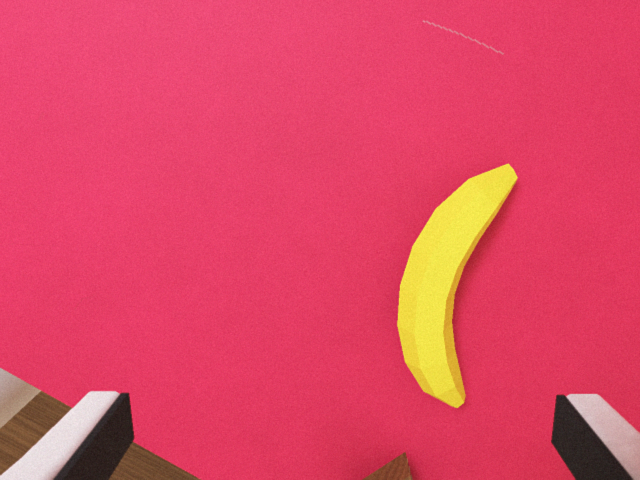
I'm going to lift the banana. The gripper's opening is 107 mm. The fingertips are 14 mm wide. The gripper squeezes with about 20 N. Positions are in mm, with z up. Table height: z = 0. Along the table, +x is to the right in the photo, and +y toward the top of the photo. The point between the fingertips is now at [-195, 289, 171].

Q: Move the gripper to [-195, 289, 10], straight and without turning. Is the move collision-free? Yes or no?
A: No
